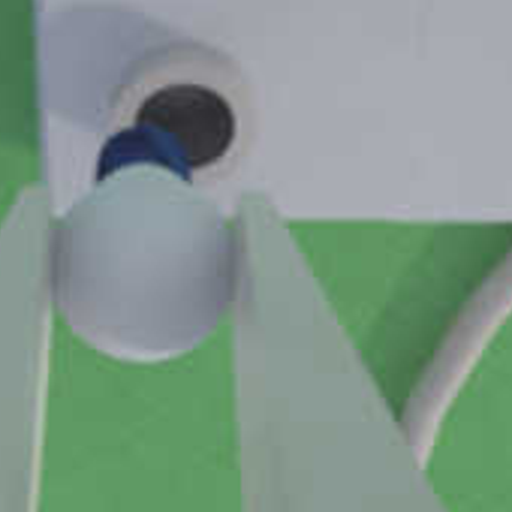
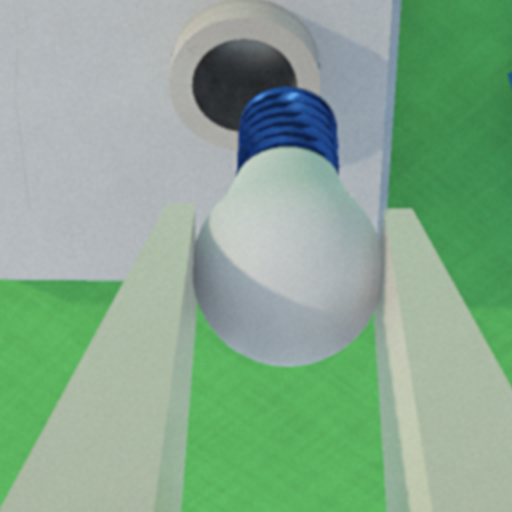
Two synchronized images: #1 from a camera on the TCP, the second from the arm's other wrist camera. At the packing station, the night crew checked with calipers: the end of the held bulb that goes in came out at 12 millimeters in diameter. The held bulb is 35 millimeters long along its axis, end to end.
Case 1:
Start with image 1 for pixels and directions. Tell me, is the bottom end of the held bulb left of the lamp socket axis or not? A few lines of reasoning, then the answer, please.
Leading end at [142, 166], lamp socket at [184, 128]
Gap along the axis ≈ 9.3 mm
Pushed straight in, it lands at [142, 127]
Its miss has a component of 41.6 px left
Scale that way ≈ 7.64 px/mm
Offset = 41.6 / 7.64 = 5.4 mm
=> Yes
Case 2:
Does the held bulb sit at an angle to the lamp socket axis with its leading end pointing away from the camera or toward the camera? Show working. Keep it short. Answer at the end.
If it were straight, the held bulb would be seen about 33° from end-on
It's seen about 25° from end-on
Its rear end leans 33 - 25 = 8° toward the camera, so its leading end points away from the camera
=> Away
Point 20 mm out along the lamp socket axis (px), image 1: [189, 216]
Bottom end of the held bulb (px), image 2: [288, 124]
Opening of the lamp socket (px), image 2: [244, 86]
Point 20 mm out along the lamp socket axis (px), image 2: [239, 171]
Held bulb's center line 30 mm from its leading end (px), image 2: [287, 304]
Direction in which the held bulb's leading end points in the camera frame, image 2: [0.01, -0.67, 0.74]
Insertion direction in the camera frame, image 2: [0.01, -0.57, 0.82]
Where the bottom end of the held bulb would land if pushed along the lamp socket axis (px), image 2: [287, 86]
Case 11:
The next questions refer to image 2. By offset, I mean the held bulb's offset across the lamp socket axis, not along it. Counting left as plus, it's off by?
-5.5 mm
